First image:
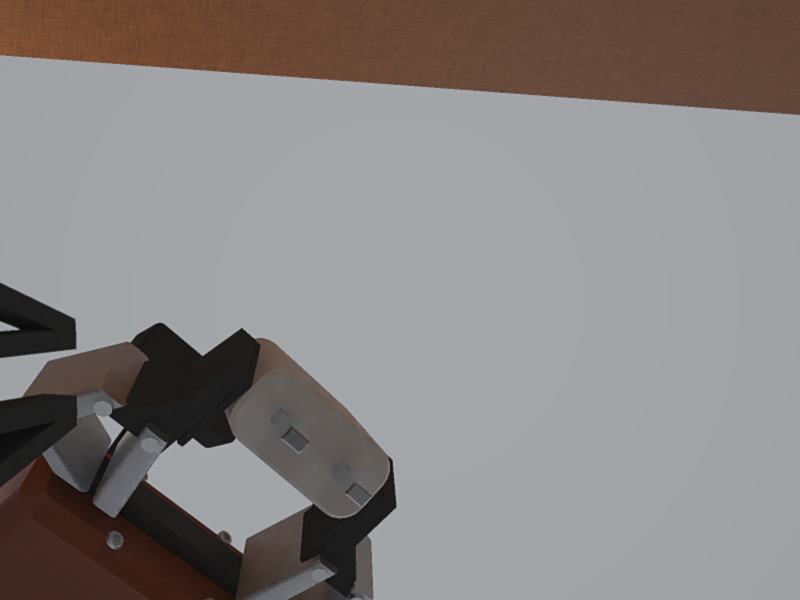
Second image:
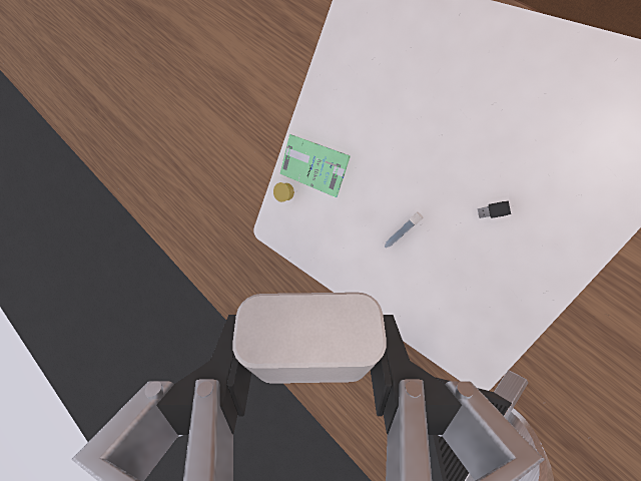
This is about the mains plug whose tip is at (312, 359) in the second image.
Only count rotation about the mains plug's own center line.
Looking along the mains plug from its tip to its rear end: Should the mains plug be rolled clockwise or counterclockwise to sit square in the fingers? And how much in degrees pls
counterclockwise, 0.9°
